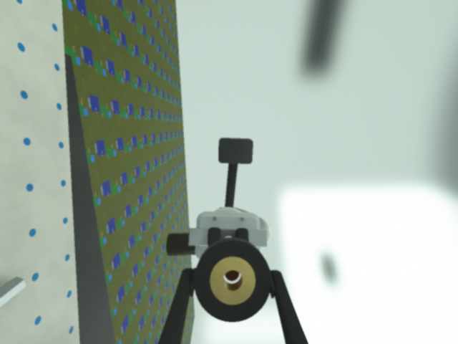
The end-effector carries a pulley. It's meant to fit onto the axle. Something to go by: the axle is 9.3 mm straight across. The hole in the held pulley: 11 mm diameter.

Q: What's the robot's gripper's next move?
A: It's lined up and straight, so slide it straight on.
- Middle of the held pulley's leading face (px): (231, 273)
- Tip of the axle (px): (232, 273)
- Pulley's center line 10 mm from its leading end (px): (232, 279)
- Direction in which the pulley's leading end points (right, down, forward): [-0.02, 0.14, 0.99]
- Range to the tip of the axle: 15.0 cm
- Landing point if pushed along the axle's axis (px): (231, 273)
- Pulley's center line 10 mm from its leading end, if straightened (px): (232, 279)
